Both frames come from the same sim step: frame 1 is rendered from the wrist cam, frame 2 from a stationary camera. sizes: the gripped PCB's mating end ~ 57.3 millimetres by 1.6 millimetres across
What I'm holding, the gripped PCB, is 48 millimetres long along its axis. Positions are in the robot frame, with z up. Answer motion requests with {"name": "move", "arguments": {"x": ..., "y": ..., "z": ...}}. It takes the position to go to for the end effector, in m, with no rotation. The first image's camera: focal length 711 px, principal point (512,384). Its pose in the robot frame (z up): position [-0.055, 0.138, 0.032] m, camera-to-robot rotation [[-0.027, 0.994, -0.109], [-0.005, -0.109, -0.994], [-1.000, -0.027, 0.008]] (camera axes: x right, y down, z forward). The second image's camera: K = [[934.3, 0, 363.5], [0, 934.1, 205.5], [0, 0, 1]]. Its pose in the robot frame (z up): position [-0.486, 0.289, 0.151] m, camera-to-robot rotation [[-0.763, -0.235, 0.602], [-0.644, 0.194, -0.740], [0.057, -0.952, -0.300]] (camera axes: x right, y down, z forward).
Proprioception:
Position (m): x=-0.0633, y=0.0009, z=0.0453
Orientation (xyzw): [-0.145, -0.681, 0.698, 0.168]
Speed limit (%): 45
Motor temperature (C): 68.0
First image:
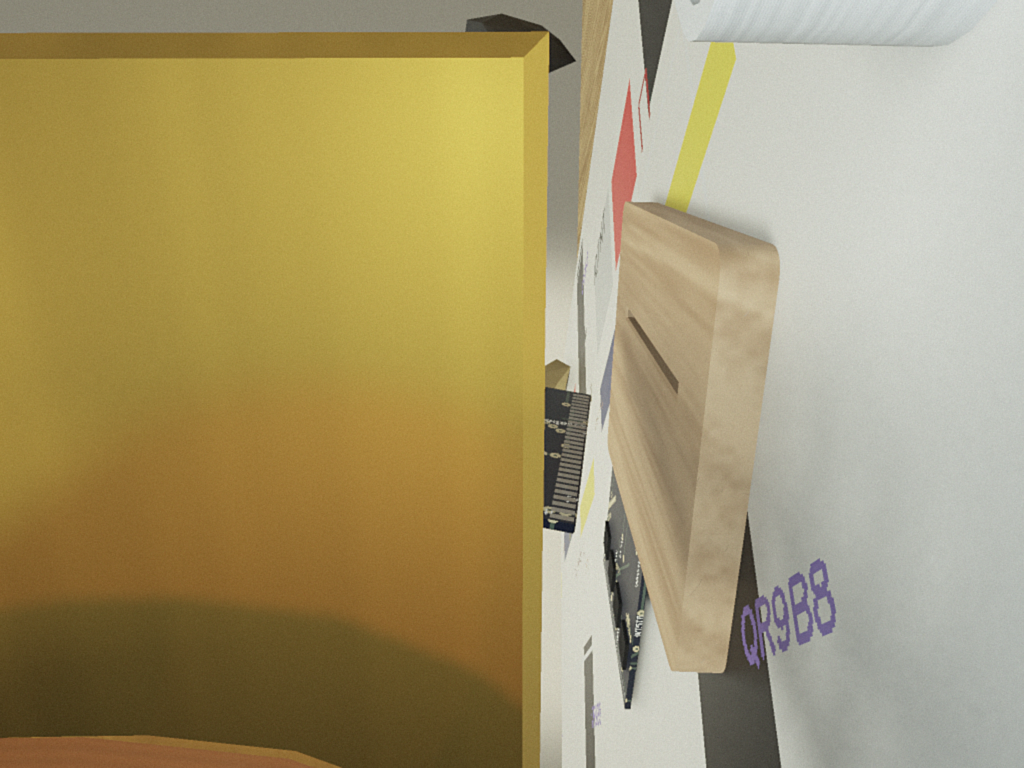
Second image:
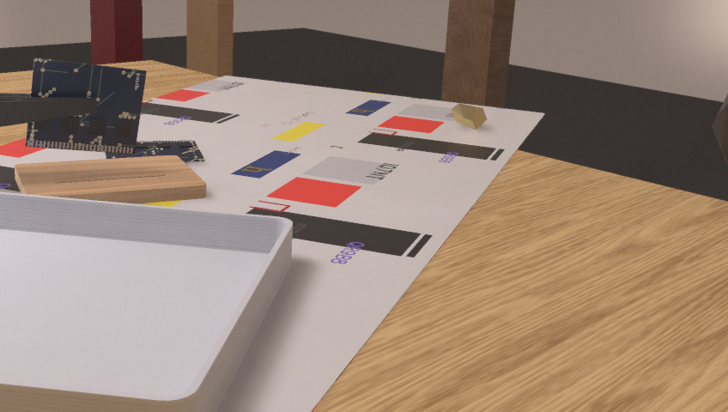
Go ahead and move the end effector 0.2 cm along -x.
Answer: {"name": "move", "arguments": {"x": -0.0653, "y": 0.0009, "z": 0.0453}}
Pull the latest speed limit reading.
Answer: 45%
